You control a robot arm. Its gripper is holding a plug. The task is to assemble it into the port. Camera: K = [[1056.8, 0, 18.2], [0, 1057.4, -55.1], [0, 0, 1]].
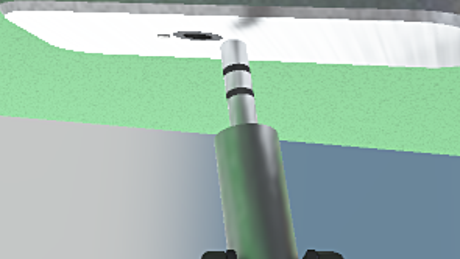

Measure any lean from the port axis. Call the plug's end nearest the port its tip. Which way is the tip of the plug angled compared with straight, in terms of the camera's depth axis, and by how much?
Away from the camera, 21°
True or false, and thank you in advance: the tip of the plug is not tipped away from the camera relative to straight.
False
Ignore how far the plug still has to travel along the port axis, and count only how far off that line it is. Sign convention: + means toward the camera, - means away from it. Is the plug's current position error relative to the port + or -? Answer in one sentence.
The error is +.
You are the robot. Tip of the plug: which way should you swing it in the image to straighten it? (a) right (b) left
a
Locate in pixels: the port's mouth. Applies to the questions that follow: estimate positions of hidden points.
(197, 36)
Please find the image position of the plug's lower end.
(232, 43)
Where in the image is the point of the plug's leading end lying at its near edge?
(232, 38)
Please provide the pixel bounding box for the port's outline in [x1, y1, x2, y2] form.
[182, 33, 212, 39]
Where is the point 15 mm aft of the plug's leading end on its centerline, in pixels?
(247, 145)
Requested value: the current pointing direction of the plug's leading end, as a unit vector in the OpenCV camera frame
[0.00, -0.80, 0.60]
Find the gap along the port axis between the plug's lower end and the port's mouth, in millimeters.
1.5
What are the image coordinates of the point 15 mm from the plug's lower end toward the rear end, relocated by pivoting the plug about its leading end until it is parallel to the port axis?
(225, 156)
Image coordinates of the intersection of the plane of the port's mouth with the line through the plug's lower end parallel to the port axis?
(233, 31)
